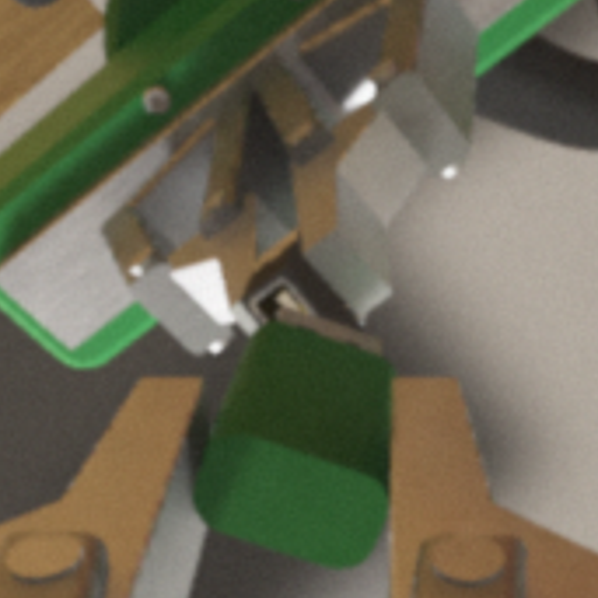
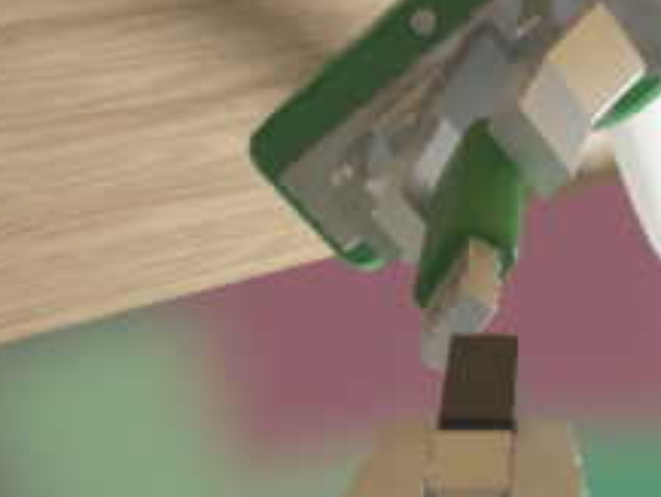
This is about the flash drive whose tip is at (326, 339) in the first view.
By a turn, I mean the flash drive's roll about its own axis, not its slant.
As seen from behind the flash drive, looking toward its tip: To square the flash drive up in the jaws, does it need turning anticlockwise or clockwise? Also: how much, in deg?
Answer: anticlockwise, 20 degrees
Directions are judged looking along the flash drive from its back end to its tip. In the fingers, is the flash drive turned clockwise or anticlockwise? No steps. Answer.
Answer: clockwise
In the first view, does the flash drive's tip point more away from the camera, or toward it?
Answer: away
